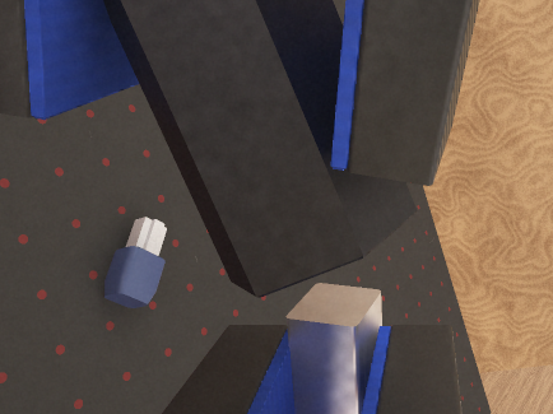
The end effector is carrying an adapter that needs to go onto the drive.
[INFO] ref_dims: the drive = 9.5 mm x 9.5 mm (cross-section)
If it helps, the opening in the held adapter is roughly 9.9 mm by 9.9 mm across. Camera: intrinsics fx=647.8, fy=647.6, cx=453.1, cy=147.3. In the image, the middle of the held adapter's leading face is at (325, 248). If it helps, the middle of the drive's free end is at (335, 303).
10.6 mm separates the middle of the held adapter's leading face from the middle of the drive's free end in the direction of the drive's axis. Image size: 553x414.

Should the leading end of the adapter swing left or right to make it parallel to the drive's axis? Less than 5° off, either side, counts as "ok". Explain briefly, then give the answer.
Leading end at (325, 248)
20 mm back along its center line: (254, 85)
If it were straight, that would be at (314, 76)
The difference has a component of 61.5 px left
At about 9.51 px/mm, that's 61.5 / 9.51 = 6.5 mm
Its tail end leans asin(6.5 / 20) = 19° that way, so its leading end points right
=> left

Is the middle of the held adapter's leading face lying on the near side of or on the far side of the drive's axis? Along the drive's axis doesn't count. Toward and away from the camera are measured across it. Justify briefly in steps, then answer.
Leading end at (325, 248), drive at (335, 303)
Gap along the axis ≈ 10.6 mm
Pushed straight on, it lands at (330, 329)
Its miss has a component of 25.7 px to the near side
Scale that way ≈ 4.14 px/mm
Offset = 25.7 / 4.14 = 6.2 mm
=> near side

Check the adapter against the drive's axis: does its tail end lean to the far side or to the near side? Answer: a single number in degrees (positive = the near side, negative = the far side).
-10

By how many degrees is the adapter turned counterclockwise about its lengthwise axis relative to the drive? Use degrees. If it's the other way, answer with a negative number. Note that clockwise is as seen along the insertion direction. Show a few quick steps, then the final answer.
Across its leading end, its midline runs from (237, 281) to (412, 215)
Matched to the drive, that would run from (249, 270) to (407, 224)
So it's rolled about 18° counterclockwise
=> 18

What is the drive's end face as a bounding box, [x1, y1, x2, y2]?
[284, 282, 382, 327]

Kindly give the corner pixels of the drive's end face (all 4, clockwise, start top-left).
(316, 282), (382, 289), (356, 327), (284, 318)

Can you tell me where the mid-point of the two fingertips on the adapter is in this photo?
(232, 116)

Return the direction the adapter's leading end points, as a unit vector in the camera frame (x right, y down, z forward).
[0.35, 0.92, 0.16]

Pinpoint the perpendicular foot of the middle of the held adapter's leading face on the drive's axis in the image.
(330, 227)

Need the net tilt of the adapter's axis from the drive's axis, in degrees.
21°
